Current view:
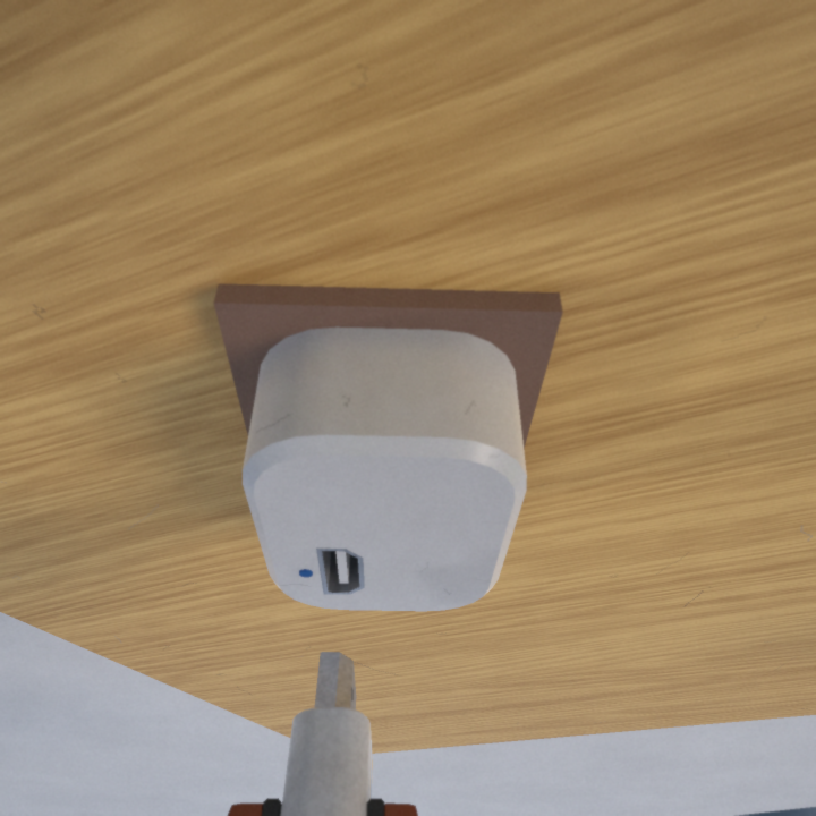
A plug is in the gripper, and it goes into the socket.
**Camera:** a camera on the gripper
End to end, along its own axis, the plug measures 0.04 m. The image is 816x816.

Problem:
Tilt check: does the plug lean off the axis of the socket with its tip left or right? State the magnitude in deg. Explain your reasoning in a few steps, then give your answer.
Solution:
Tip at (339, 677)
10 mm back along its center line: (333, 747)
If it were straight, that would be at (334, 752)
The difference has a component of 1.2 px left
At about 7.43 px/mm, that's 1.2 / 7.43 = 0.2 mm
Its rear end leans asin(0.2 / 10) = 1° that way, so its tip points right
Answer: right, 1°

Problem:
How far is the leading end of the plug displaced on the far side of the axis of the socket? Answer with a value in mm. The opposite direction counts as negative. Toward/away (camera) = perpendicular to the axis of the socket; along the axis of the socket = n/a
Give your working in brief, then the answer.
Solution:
Tip at (339, 677), socket at (342, 572)
Gap along the axis ≈ 12.6 mm
Pushed straight in, it lands at (344, 593)
Its miss has a component of 21.0 px away from the camera
Scale that way ≈ 2.69 px/mm
Offset = 21.0 / 2.69 = 7.8 mm
Answer: 7.8

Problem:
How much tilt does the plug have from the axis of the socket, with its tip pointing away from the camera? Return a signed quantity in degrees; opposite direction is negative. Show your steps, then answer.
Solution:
If it were straight, the plug would be seen about 74° from end-on
It's seen about 61° from end-on
Its rear end leans 74 - 61 = 13° toward the camera, so its tip points away from the camera
Answer: 13

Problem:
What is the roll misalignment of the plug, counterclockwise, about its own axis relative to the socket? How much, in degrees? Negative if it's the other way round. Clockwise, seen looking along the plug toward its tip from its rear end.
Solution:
1
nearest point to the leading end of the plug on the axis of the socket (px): (336, 659)
